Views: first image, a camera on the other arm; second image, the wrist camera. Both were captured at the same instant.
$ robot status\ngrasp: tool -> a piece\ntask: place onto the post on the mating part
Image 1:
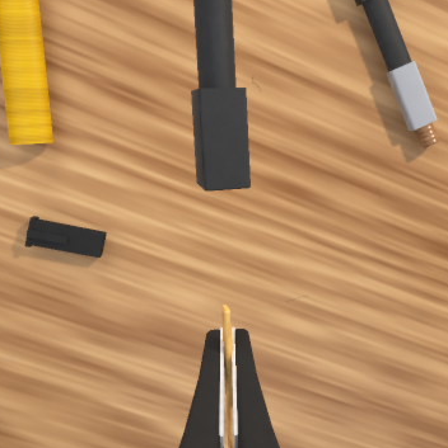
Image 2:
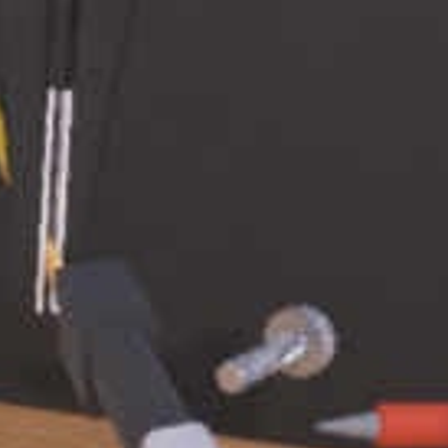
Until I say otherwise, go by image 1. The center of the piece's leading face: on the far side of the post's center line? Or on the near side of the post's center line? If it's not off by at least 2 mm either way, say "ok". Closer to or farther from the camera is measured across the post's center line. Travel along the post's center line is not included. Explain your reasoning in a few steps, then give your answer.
Image 1: leading end at [222, 186], post at [225, 307]
Image 2: leading end at [92, 307], post at [60, 281]
Let g be the gap along the axis, d the offset away from image 1's camera, and s the offset to the right in image 1
s ≈ 0.6 mm
In image 1 it looks 25.4 mm out along the axis: 0.95 g + 0.31 d = 25.4
In image 2 it looks 4.9 mm out along the axis: 0.39 g + 0.84 d - 0.38 s = 4.9
Solving: g = 29.2 mm, d = -7.4 mm
=> Near side
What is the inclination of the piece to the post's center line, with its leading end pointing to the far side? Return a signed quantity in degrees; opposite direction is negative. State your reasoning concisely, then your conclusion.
If it were straight, the piece would be seen about 84° from end-on
It's seen about 83° from end-on
Its tail end leans 84 - 83 = 1° to the near side, so its leading end points to the far side
=> 1
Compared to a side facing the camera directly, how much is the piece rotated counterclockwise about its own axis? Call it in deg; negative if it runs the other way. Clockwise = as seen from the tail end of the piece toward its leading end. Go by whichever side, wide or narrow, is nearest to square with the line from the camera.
9
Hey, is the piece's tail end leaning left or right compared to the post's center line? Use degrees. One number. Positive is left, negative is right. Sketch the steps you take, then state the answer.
Leading end at [222, 186]
30 mm back along its center line: [214, 40]
If it were straight, that would be at [216, 41]
The difference has a component of 1.1 px left
At about 4.94 px/mm, that's 1.1 / 4.94 = 0.2 mm
Its tail end leans asin(0.2 / 30) = 0° that way
=> 0
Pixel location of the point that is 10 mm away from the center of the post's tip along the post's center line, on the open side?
[223, 265]
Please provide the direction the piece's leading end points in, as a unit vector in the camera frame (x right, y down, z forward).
[0.03, 0.99, 0.16]
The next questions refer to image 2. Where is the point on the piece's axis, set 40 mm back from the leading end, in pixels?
[156, 434]
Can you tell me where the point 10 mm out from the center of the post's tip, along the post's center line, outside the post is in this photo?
[70, 305]
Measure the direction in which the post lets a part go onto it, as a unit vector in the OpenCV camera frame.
[-0.37, -0.31, 0.87]
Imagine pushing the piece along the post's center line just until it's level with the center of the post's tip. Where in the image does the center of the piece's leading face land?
[59, 235]
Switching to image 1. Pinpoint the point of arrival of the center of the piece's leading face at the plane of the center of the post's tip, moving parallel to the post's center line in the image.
[228, 318]
